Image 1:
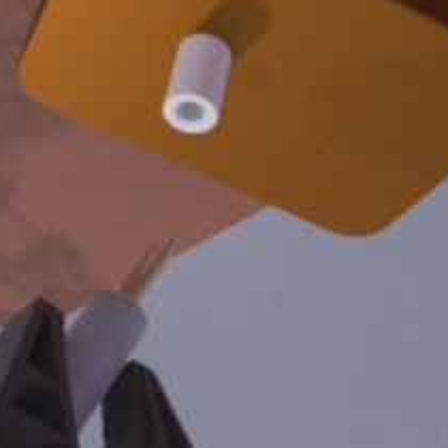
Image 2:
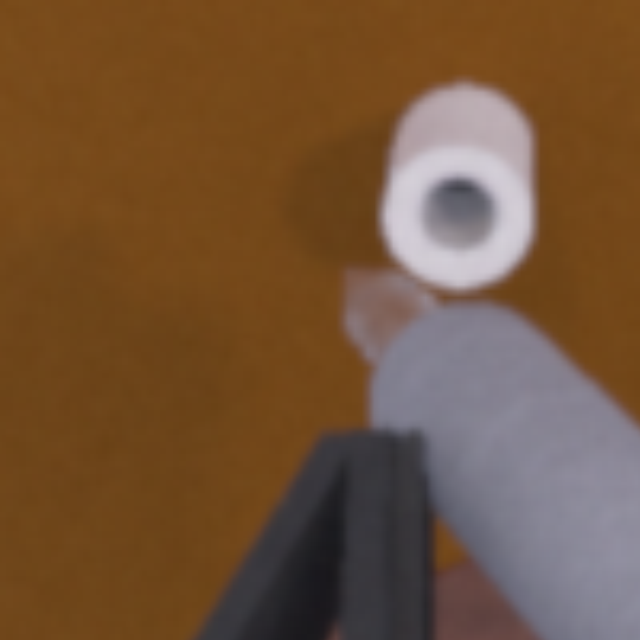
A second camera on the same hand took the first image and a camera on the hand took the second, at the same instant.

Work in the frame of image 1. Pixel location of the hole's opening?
(190, 113)
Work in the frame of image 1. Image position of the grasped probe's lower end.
(172, 235)
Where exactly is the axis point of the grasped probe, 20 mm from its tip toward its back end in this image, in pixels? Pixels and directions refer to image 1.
(123, 307)
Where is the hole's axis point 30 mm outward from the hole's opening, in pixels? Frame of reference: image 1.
(157, 248)
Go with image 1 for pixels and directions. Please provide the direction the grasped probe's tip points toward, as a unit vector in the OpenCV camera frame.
[0.43, -0.63, 0.65]
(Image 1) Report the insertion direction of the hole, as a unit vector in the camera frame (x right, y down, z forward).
[0.21, -0.84, 0.50]
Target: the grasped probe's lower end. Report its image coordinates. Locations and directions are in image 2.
(350, 274)
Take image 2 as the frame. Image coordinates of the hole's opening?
(458, 217)
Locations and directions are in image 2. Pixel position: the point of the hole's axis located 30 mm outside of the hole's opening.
(444, 374)
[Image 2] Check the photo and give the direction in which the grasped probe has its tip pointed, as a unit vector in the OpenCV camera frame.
[-0.37, -0.32, 0.87]
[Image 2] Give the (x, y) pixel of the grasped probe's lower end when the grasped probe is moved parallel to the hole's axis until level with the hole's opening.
(370, 167)
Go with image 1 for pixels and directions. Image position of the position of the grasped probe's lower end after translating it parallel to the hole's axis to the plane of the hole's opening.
(195, 139)
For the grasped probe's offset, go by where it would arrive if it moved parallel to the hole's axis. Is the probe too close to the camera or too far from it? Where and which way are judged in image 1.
Too far
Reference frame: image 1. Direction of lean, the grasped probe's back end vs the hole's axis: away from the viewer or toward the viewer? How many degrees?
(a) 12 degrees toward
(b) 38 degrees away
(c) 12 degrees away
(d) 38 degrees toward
a
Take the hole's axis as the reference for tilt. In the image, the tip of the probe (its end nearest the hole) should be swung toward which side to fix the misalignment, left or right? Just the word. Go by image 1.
left
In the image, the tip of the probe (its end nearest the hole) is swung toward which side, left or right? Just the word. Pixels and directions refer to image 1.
right
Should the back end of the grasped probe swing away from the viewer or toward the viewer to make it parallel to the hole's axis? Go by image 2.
away
